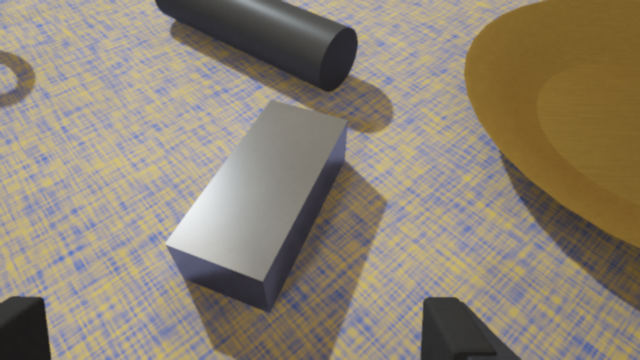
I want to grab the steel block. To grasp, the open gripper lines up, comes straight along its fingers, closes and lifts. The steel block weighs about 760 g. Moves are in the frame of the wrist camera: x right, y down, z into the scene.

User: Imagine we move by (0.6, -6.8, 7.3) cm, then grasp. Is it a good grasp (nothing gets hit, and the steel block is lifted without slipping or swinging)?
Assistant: No

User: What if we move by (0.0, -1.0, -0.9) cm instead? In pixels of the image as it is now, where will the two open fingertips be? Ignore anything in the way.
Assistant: (26, 300) and (429, 301)

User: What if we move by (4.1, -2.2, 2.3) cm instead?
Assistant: (218, 238) and (528, 238)
